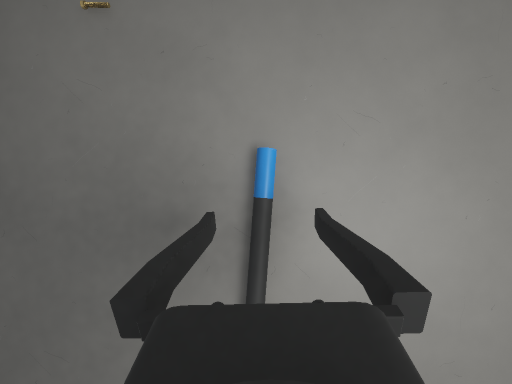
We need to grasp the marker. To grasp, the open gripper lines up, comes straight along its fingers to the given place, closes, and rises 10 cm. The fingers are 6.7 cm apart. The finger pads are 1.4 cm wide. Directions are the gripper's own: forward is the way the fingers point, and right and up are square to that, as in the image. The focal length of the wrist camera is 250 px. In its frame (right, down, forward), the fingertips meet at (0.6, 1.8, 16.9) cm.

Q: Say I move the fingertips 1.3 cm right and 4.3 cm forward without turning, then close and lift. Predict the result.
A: It's held firmly, and lifts cleanly.
